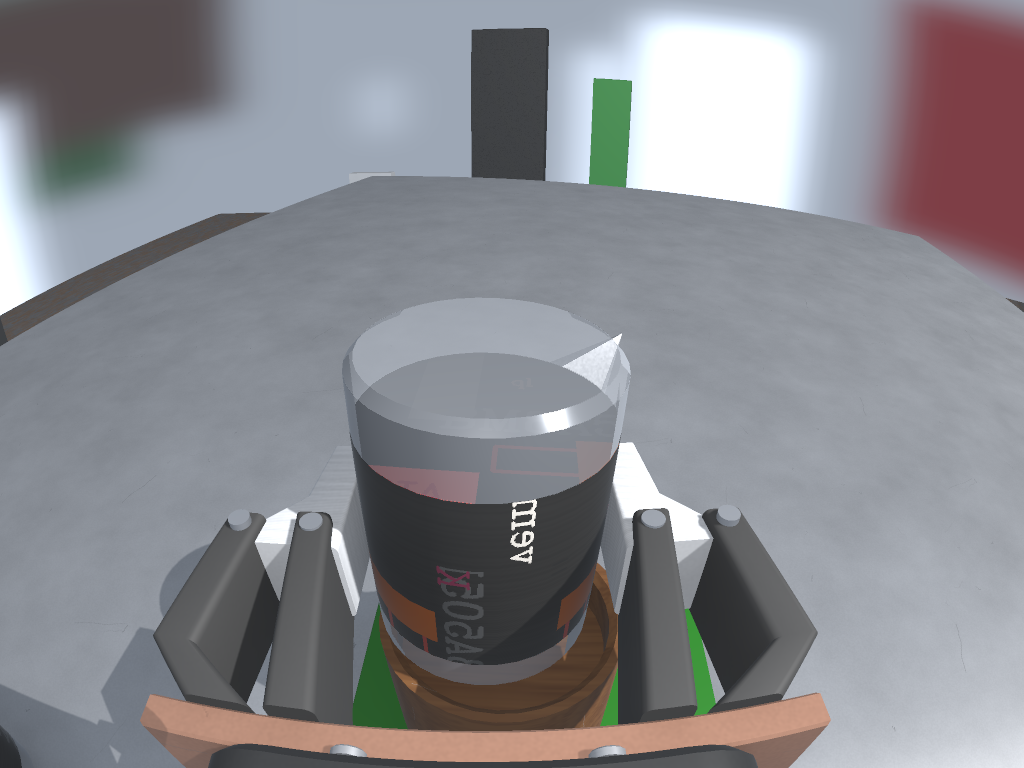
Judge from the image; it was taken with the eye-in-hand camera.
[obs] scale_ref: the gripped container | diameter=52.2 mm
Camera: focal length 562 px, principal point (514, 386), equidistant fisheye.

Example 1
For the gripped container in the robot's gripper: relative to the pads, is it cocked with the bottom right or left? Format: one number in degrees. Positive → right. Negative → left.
-2

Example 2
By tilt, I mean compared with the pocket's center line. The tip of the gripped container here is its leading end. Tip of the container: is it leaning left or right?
Left.

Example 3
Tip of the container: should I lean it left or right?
Right.

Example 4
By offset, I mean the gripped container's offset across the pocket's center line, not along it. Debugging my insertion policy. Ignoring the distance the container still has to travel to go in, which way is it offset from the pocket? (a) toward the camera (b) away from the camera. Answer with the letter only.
b

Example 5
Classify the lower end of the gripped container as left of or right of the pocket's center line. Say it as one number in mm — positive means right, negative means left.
-4.9

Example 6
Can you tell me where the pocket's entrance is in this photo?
(502, 613)

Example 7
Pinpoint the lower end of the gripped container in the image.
(483, 602)

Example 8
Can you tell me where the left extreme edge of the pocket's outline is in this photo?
(396, 612)

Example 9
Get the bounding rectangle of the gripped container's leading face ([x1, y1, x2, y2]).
[390, 537, 576, 681]

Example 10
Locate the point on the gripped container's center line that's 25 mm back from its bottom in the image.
(484, 534)

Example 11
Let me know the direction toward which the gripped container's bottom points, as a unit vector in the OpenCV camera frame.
[-0.04, 0.87, 0.50]

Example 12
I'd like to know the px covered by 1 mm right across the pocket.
3.9

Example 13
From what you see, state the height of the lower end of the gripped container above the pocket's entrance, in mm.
3.0

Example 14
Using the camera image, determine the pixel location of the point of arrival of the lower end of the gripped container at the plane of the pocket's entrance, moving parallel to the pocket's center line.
(483, 609)

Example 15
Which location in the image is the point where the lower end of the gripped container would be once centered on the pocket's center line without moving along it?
(502, 606)

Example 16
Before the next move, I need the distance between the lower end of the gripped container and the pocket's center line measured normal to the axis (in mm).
5.1

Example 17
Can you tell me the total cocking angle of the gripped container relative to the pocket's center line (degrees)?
2
